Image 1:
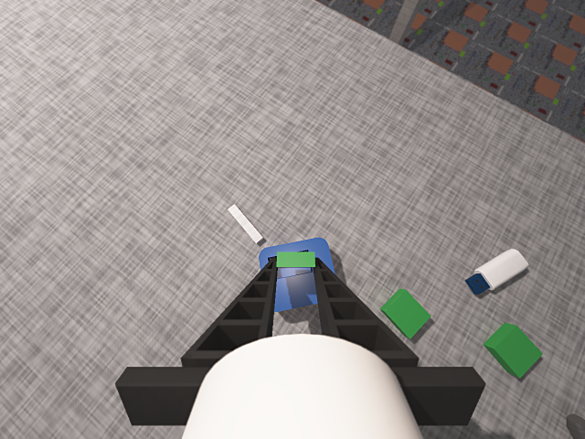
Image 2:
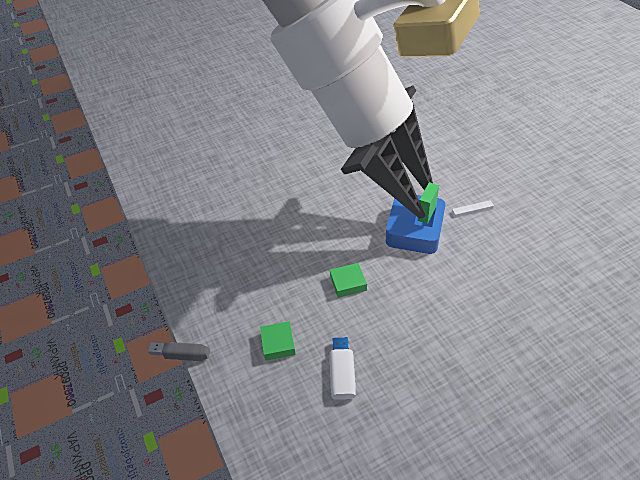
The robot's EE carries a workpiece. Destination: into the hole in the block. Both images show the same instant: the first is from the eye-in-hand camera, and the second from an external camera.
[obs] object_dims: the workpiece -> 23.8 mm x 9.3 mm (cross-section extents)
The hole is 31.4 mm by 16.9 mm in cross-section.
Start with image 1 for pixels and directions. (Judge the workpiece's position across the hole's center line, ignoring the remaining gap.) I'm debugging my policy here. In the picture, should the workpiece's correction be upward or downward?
Downward

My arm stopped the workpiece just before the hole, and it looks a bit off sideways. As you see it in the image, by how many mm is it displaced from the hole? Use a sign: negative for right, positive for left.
-3.6 mm

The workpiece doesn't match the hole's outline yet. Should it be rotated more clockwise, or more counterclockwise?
It should be rotated more counterclockwise.

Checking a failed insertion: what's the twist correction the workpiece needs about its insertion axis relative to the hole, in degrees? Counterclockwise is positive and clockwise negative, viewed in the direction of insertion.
11°
